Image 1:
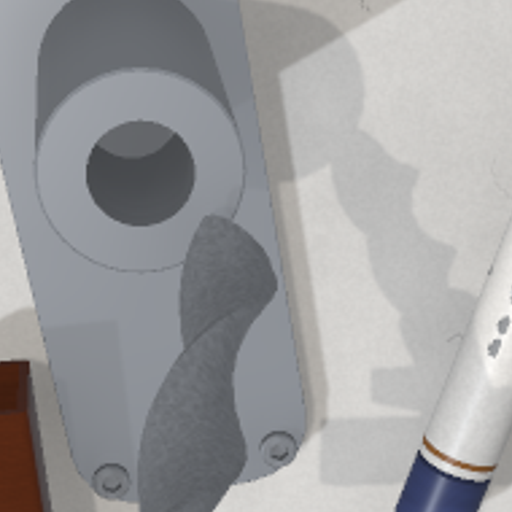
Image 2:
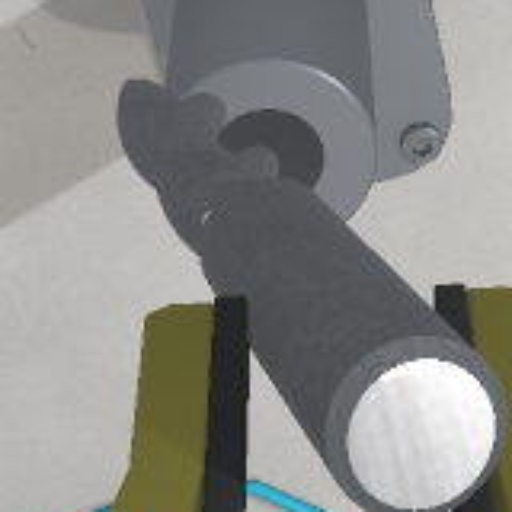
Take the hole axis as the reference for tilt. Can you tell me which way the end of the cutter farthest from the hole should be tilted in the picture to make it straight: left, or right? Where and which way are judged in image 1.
Right
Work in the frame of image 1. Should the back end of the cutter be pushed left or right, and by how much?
Right, 16°
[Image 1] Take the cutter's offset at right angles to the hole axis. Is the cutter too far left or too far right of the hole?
right
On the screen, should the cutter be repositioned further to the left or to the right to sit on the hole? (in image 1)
It should be repositioned further to the left.
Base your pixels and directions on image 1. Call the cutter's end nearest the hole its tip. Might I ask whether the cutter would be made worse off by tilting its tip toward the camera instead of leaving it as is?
Yes
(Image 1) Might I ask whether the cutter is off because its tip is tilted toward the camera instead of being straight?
Yes
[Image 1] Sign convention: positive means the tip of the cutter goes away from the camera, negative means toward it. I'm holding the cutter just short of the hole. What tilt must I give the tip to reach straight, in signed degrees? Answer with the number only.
15
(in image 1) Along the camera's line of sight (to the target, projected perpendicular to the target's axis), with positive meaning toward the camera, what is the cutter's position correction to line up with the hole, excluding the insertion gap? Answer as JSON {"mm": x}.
{"mm": 10.4}
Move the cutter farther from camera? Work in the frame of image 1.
No
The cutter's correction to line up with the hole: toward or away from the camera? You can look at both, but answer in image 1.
Toward
